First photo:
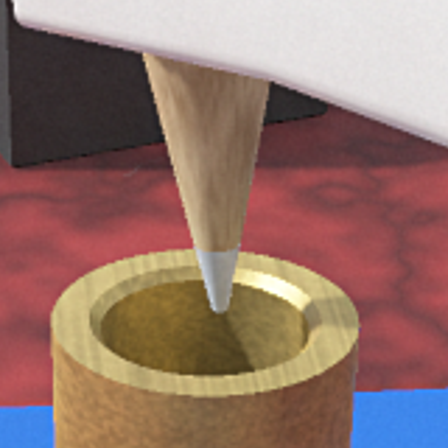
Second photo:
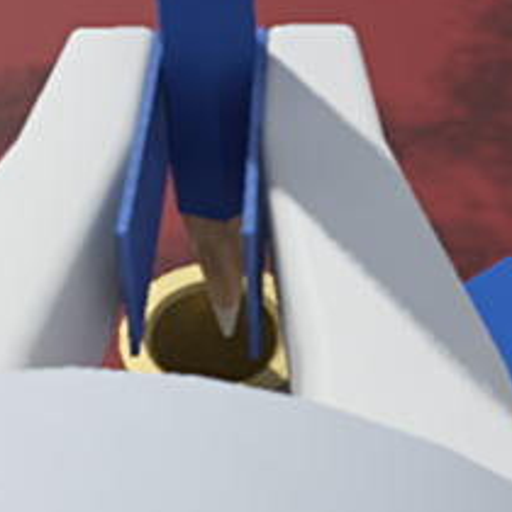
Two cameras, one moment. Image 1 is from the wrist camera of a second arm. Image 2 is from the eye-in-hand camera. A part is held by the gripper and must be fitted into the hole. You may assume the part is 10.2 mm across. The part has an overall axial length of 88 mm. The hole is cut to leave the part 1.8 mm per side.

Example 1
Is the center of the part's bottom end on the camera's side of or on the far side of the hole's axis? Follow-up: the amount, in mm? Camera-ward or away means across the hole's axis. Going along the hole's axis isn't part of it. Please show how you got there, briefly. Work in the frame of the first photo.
The first photo: leading end at [220, 308], hole at [205, 318]
The second photo: leading end at [227, 332], hole at [213, 331]
Let g be the gap along the axis, d the offset away from the first photo's camera, and s the offset to the right in the first photo
s ≈ 1.0 mm
In the first photo it looks 0.7 mm out along the axis: 0.88 g + 0.47 d = 0.7
In the second photo it looks 1.5 mm across the axis (right is positive): 0.92 d + 0.39 s = 1.5
Solving: g = 0.2 mm, d = 1.2 mm
Final answer: 1.2 mm to the far side

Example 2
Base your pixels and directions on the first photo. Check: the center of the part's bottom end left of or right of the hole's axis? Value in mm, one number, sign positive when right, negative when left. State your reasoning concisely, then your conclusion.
Leading end at [220, 308], hole at [205, 318]
Gap along the axis ≈ 0.1 mm
Pushed straight in, it lands at [220, 310]
Its miss has a component of 14.6 px right
Scale that way ≈ 15.1 px/mm
Offset = 14.6 / 15.1 = 1.0 mm
Final answer: 1.0

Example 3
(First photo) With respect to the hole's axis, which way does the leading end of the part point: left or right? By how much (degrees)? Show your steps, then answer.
Leading end at [220, 308]
10 mm back along its center line: [214, 166]
If it were straight, that would be at [224, 168]
The difference has a component of 9.8 px left
At about 15.67 px/mm, that's 9.8 / 15.67 = 0.6 mm
Its rear end leans asin(0.6 / 10) = 3° that way, so its leading end points right
Final answer: 3 degrees right

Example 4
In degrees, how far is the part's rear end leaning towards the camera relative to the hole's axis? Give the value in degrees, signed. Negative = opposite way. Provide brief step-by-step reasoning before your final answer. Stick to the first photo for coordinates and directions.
If it were straight, the part would be seen about 62° from end-on
It's seen about 64° from end-on
Its rear end leans 64 - 62 = 2° away from the camera, so its leading end points towards the camera
Final answer: -2
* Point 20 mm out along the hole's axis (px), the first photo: [212, 24]
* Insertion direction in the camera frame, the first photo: [0.00, 0.80, 0.60]
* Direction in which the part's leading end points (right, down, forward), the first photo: [0.06, 0.81, 0.58]
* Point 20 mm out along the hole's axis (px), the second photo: [203, 190]
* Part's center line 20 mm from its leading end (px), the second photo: [217, 182]
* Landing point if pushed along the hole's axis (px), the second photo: [228, 333]
